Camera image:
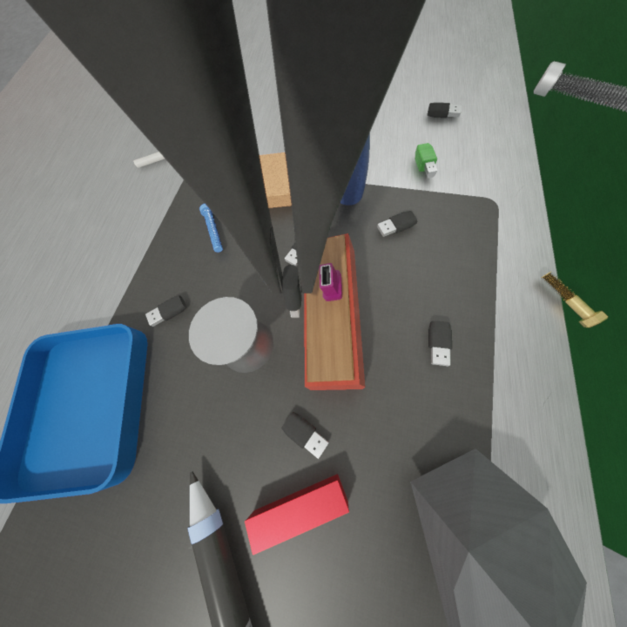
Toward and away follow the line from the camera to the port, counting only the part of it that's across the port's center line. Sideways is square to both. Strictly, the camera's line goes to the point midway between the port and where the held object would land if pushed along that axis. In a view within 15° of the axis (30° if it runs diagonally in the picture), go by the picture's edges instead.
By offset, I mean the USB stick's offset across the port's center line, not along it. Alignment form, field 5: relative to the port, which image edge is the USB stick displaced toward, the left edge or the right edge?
Left edge
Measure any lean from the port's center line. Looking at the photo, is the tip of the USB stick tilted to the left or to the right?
To the left.
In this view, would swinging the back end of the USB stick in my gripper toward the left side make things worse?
No
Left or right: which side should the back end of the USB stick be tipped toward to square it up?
Left
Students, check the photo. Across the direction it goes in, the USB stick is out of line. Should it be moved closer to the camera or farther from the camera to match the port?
Farther
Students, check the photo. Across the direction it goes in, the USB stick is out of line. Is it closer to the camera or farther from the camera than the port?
Closer
